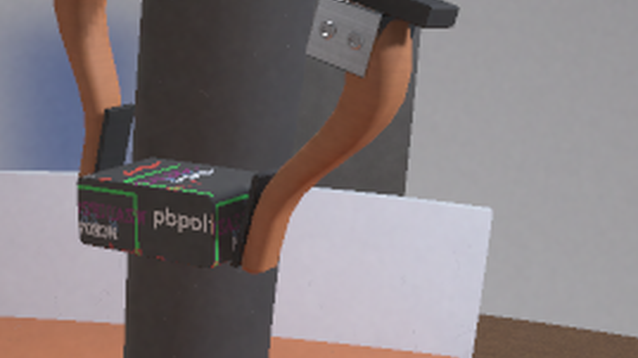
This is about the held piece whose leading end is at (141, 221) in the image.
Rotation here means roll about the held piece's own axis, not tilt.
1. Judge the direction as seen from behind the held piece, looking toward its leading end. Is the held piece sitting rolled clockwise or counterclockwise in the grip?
Clockwise
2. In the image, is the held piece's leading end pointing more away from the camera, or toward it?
Toward
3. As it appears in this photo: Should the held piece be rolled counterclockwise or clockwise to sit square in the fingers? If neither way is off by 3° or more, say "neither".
Clockwise
